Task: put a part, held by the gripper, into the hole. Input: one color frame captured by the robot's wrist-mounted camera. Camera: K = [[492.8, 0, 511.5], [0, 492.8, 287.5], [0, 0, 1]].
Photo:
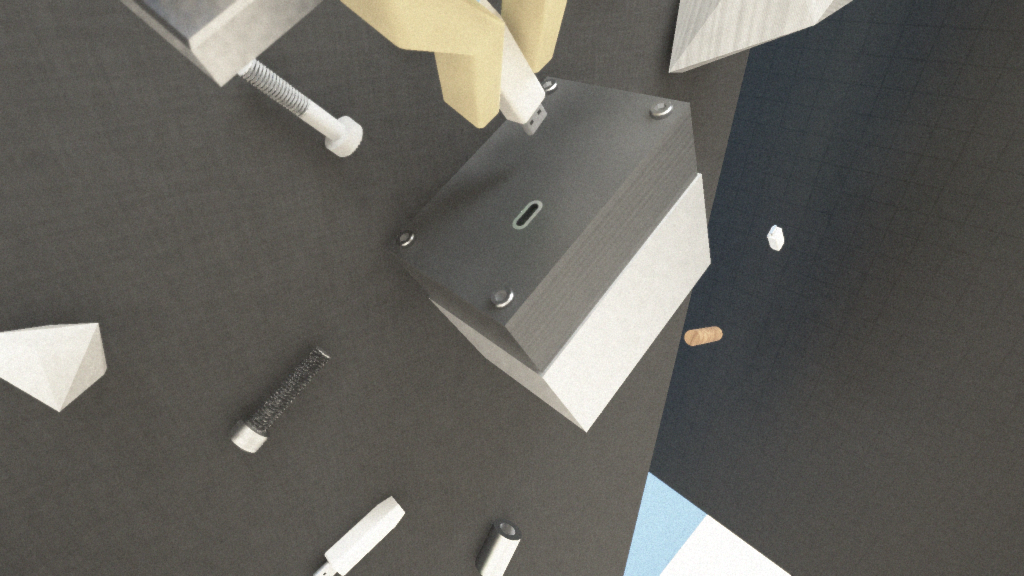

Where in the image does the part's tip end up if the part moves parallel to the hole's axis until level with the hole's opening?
[549, 153]

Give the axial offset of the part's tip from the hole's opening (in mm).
11.2

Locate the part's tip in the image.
[537, 124]

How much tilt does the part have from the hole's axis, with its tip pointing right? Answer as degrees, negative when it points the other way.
8

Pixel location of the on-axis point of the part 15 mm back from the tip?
[512, 85]

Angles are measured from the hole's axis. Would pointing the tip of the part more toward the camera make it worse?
No

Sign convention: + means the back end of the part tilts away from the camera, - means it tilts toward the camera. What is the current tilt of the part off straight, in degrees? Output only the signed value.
-6

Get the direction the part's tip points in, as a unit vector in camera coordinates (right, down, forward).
[0.46, 0.39, 0.80]

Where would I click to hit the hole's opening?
[527, 214]

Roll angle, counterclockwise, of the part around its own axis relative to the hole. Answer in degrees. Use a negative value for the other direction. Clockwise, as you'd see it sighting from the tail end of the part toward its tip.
-1

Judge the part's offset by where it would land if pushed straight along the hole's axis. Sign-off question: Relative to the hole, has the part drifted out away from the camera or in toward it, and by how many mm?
Out away from the camera, 19.5 mm

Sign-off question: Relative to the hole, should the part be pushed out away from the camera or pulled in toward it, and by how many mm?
In toward the camera, 19.5 mm
